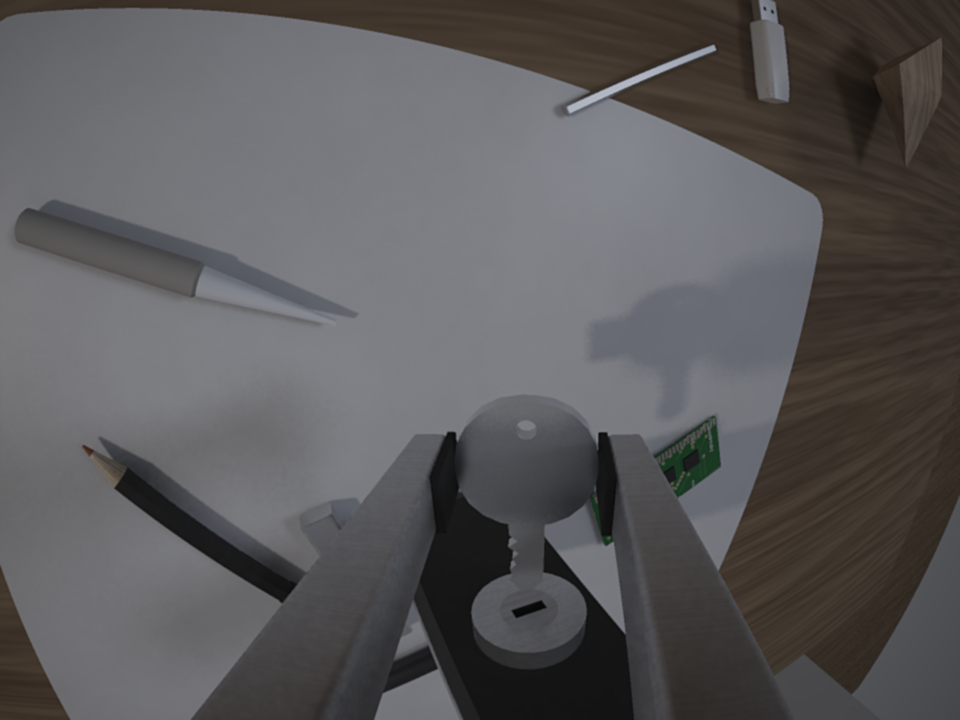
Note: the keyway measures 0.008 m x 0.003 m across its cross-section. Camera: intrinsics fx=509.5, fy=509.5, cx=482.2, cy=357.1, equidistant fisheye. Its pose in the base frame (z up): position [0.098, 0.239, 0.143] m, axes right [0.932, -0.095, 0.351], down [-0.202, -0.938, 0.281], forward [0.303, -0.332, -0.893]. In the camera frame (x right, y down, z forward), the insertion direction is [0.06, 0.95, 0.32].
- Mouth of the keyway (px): (529, 609)
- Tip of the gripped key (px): (525, 586)
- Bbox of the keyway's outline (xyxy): [510, 599, 547, 618]
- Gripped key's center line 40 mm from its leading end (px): (526, 434)
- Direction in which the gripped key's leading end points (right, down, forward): [0.04, 0.95, 0.31]
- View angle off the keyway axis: 42.9°
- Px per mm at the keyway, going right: 4.3
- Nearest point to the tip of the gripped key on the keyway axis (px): (529, 591)
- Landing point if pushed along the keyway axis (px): (525, 604)
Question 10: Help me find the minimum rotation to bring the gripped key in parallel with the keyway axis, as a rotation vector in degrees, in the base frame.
[0, 0, 1]
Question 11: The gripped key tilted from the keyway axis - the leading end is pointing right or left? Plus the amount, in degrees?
Left, 1.0°
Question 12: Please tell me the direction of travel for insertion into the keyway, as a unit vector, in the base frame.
[-0.04, -1.00, 0.00]
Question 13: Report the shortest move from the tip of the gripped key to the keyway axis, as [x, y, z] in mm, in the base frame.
[0.0, 0.0, 1.9]
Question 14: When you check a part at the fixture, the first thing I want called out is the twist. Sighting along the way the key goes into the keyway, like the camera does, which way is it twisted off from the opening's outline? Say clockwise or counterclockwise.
clockwise
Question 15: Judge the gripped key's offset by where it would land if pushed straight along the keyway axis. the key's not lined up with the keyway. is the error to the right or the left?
to the left
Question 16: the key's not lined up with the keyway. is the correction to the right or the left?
to the right
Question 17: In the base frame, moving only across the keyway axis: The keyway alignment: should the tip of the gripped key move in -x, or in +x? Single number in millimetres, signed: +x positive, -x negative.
0.0
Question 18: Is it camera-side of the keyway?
No.
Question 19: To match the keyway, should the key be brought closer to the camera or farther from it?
Closer
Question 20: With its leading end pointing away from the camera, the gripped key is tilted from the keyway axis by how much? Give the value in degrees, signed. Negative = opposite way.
-0.4
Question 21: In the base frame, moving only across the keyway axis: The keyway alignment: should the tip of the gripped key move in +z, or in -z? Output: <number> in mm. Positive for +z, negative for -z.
1.9
